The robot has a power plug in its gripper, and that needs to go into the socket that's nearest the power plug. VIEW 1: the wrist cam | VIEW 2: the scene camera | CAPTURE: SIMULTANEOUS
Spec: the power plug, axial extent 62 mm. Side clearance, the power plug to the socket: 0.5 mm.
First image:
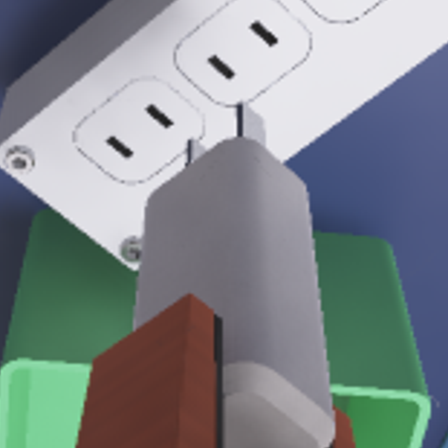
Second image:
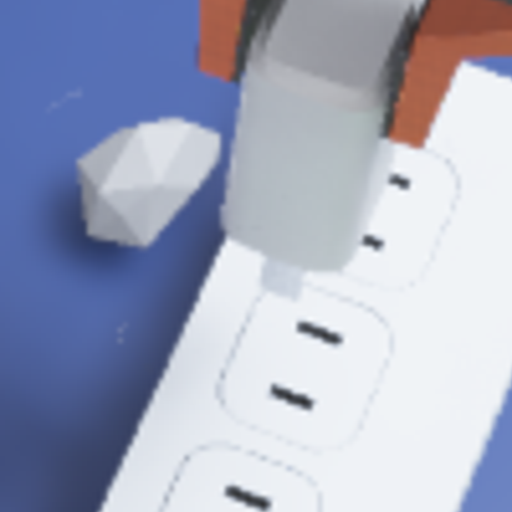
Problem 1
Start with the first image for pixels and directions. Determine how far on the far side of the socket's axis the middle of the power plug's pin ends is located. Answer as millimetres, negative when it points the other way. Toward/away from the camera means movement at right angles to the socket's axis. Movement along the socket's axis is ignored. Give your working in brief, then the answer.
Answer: The first image: leading end at (225, 129), socket at (242, 50)
The second image: leading end at (294, 259), socket at (305, 365)
Let g be the gap along the axis, d the offset away from the first image's camera, and s the offset to the right in the first image
s ≈ -4.5 mm
In the first image it looks 14.1 mm out along the axis: 0.58 g + 0.82 d + 0.02 s = 14.1
In the second image it looks 14.8 mm out along the axis: 0.52 g - 0.63 d + 0.57 s = 14.8
Solving: g = 29.3 mm, d = -3.4 mm
Final answer: -3.4
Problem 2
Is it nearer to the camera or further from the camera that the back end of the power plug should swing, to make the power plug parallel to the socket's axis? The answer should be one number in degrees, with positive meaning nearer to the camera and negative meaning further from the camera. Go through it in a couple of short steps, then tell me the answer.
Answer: Leading end at (225, 129)
50 mm back along its center line: (226, 369)
If it were straight, that would be at (235, 370)
The difference has a component of 0.9 px nearer to the camera
At about 5.13 px/mm, that's 0.9 / 5.13 = 0.2 mm
Its back end leans asin(0.2 / 50) = 0° that way
Final answer: 0
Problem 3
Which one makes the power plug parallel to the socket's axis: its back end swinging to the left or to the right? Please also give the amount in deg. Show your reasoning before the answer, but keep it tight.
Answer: Leading end at (225, 129)
50 mm back along its center line: (226, 369)
If it were straight, that would be at (235, 370)
The difference has a component of 8.6 px to the left
At about 7.17 px/mm, that's 8.6 / 7.17 = 1.2 mm
Its back end leans asin(1.2 / 50) = 1° that way, so its leading end points to the right
Final answer: 1° right
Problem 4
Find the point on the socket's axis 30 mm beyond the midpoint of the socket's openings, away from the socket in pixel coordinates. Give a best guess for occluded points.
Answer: (249, 144)
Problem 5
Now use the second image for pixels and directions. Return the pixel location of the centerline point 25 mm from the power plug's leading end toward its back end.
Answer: (312, 167)
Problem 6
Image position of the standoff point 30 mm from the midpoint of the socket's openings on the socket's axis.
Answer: (331, 262)
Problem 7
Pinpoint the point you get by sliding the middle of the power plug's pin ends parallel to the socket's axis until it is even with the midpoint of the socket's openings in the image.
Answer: (270, 360)
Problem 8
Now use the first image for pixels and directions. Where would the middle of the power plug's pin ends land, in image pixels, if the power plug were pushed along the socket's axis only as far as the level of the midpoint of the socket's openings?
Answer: (221, 39)
